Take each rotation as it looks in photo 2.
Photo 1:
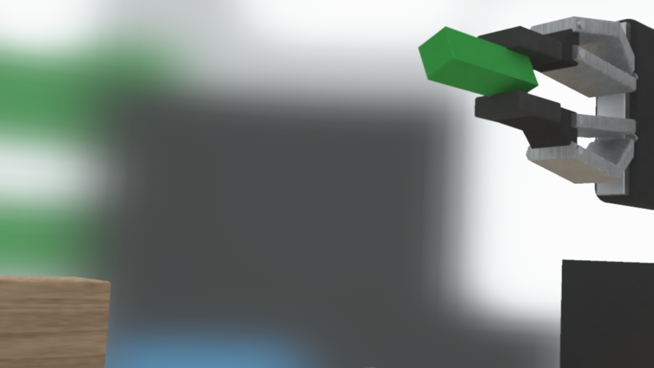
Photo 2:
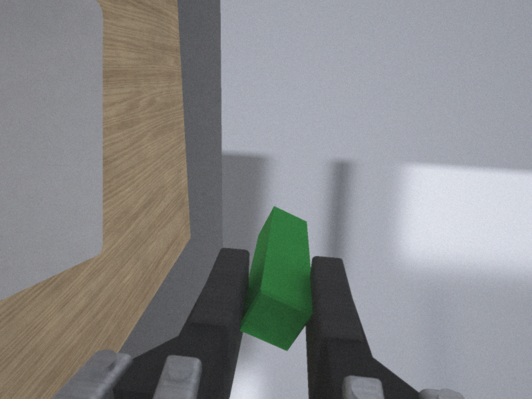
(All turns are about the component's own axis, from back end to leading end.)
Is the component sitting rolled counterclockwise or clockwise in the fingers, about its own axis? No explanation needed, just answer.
clockwise
